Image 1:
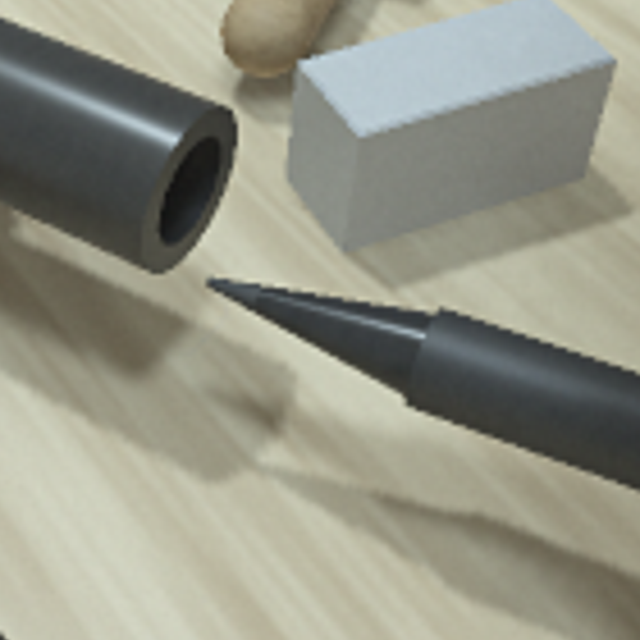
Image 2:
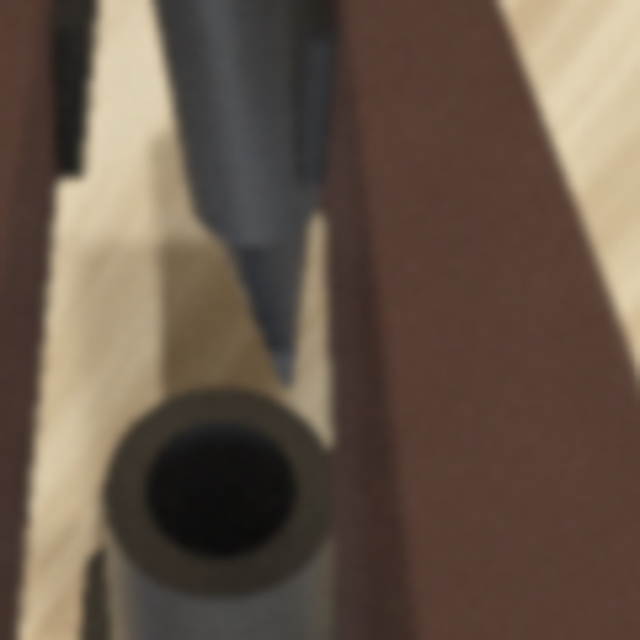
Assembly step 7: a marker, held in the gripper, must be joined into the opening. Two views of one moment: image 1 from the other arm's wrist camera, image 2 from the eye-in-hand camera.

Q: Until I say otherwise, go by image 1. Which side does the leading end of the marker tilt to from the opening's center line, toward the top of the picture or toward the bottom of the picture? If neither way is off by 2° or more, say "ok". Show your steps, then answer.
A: Leading end at [208, 281]
30 mm back along its center line: [442, 363]
If it were straight, that would be at [430, 383]
The difference has a component of 23.4 px toward the top of the picture
At about 8.56 px/mm, that's 23.4 / 8.56 = 2.7 mm
Its tail end leans asin(2.7 / 30) = 5° that way, so its leading end points toward the bottom of the picture
=> down

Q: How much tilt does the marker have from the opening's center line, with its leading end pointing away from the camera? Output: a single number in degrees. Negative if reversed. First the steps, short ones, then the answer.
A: If it were straight, the marker would be seen about 70° from end-on
It's seen about 74° from end-on
Its tail end leans 74 - 70 = 4° further from the camera, so its leading end points nearer to the camera
=> -4

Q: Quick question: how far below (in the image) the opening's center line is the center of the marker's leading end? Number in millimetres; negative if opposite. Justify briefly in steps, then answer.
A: Leading end at [208, 281], opening at [190, 191]
Gap along the axis ≈ 6.9 mm
Pushed straight in, it lands at [161, 260]
Its miss has a component of 74.8 px toward the bottom of the picture
Scale that way ≈ 7.89 px/mm
Offset = 74.8 / 7.89 = 9.5 mm
=> 9.5
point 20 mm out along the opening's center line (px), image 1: [333, 252]
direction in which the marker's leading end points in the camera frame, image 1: [-0.85, -0.32, 0.42]
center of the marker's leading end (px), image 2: [287, 382]
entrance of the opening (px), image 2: [220, 487]
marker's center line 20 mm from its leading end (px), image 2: [266, 248]
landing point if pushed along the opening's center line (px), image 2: [287, 426]
